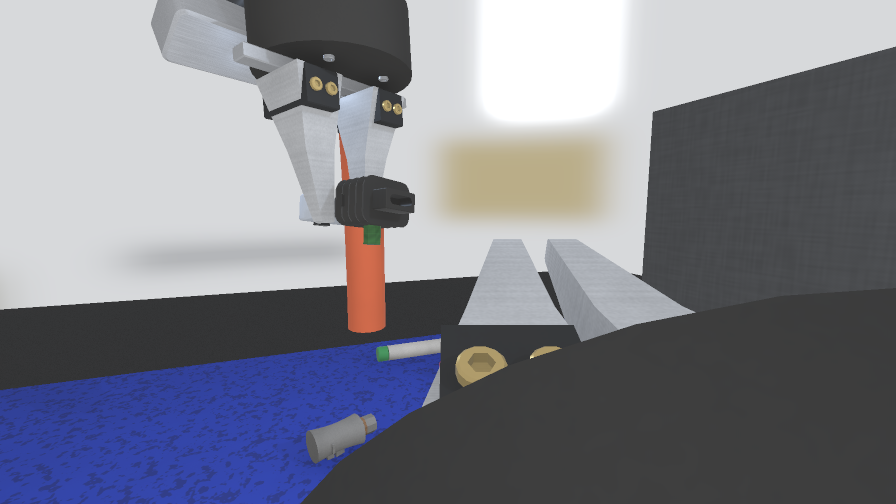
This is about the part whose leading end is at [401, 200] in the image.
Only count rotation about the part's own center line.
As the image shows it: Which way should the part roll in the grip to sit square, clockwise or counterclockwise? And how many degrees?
8 degrees counterclockwise

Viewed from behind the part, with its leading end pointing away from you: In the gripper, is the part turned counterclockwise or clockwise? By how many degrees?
8 degrees counterclockwise

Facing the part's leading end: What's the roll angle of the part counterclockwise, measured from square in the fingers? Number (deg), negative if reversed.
-8

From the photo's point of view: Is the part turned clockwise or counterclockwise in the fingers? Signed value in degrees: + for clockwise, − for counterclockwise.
8
